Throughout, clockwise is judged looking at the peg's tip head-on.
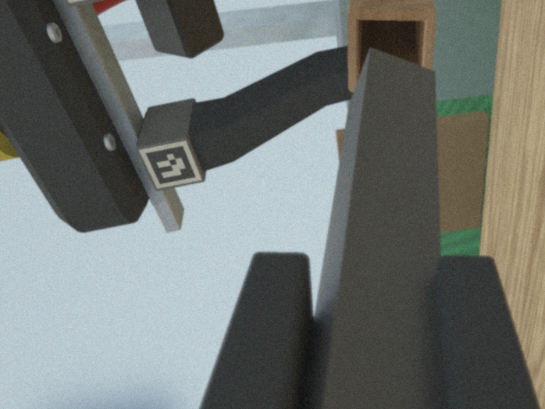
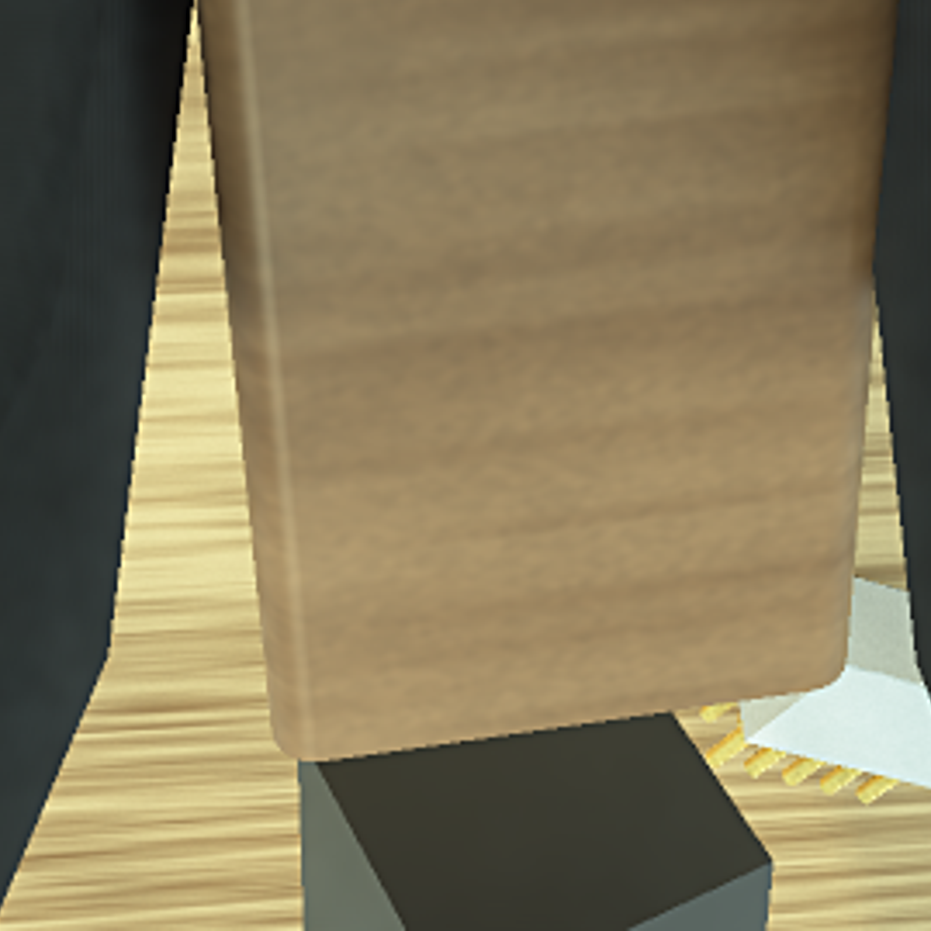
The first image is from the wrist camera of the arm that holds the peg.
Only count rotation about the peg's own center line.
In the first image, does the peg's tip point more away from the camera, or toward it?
Away
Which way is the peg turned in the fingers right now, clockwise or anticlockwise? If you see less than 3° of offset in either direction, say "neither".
Anticlockwise
